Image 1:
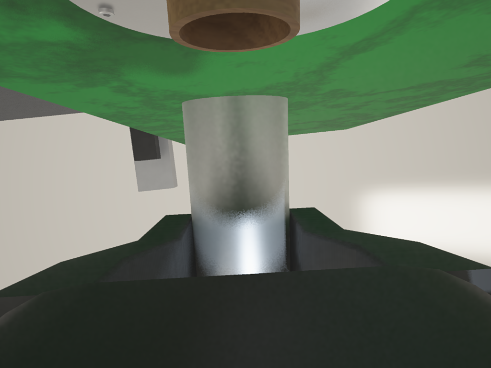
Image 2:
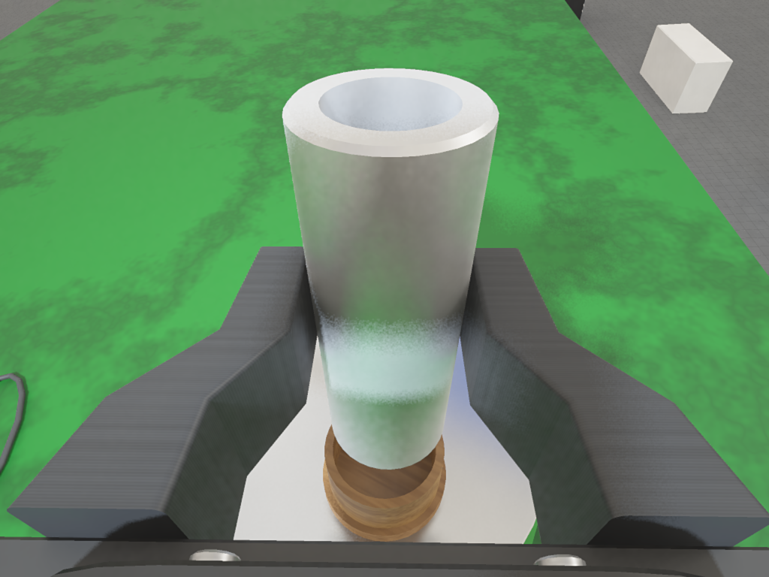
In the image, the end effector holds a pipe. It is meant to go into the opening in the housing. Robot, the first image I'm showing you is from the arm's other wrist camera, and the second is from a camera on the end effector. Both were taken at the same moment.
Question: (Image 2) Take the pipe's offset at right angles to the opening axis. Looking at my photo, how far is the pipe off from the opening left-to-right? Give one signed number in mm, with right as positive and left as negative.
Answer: +1.0 mm
